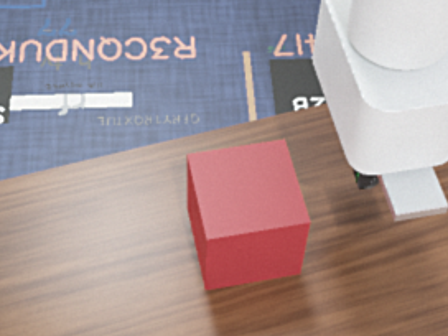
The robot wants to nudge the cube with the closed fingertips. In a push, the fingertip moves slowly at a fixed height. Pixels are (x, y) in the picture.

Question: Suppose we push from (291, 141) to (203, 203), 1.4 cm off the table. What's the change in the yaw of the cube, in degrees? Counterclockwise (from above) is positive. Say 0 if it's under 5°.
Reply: 41

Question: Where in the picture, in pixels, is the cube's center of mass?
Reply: (244, 215)

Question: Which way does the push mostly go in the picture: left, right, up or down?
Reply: left
